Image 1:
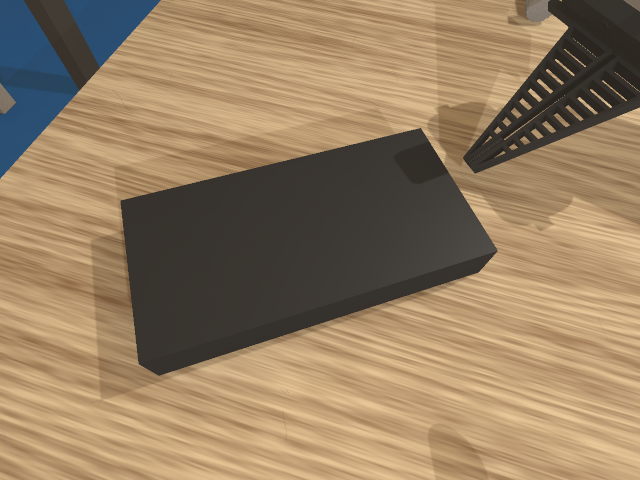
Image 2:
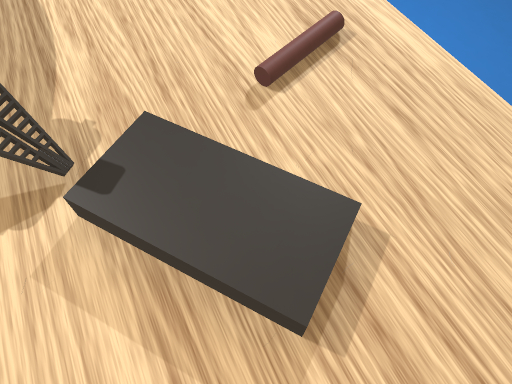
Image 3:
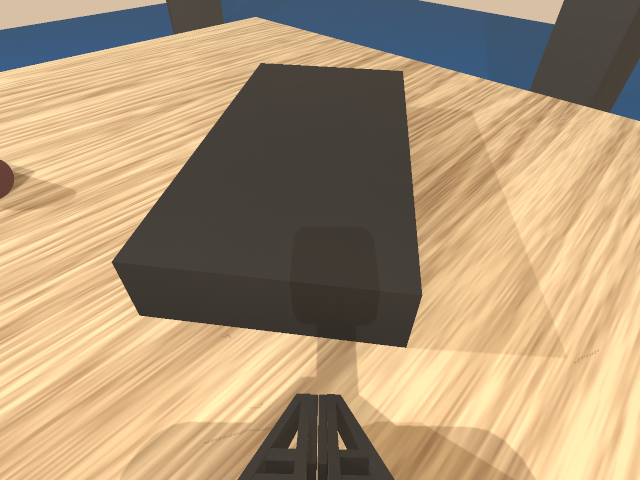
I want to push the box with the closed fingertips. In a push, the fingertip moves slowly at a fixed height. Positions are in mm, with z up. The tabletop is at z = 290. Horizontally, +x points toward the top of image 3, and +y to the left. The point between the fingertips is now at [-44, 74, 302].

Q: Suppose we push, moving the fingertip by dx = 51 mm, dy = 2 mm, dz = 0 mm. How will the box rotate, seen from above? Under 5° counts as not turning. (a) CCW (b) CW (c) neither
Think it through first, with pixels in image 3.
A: The push goes from [318, 405] to [314, 282].
In image 3, it goes mostly up.
The center of mass is at [309, 157]. Projected to the push's height, it's at [309, 164].
The push's line passes through the center of mass.
Pushing up, through the center of mass, slides it with almost no turn.
Answer: c

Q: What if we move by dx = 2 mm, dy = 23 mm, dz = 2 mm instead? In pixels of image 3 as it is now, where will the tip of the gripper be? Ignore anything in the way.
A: [244, 396]
